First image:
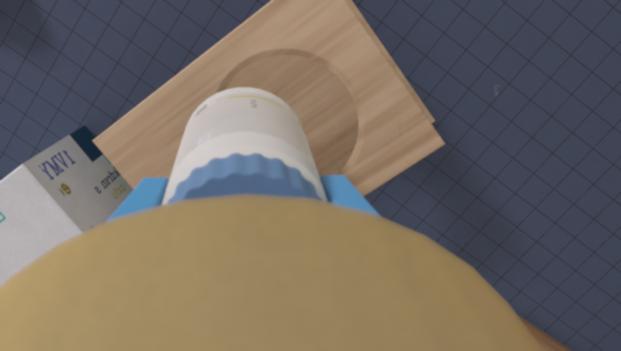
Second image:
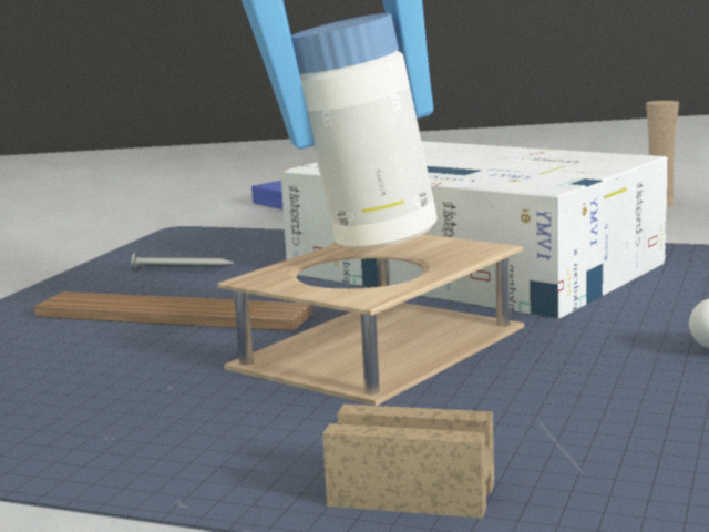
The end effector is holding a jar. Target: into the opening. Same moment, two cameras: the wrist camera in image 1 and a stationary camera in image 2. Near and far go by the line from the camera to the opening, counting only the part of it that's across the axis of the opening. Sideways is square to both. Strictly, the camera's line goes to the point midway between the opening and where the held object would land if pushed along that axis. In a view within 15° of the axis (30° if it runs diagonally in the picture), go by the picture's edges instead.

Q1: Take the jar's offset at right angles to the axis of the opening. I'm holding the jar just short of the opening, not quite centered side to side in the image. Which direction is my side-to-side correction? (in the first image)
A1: Rightward.
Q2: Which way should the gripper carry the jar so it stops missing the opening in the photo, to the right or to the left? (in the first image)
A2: It should carry it to the right.
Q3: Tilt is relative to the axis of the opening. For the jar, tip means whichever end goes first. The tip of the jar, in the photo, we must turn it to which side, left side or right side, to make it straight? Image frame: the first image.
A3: right
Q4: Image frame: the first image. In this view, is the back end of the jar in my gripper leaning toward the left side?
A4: No
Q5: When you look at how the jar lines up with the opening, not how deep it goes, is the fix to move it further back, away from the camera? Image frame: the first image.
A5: No
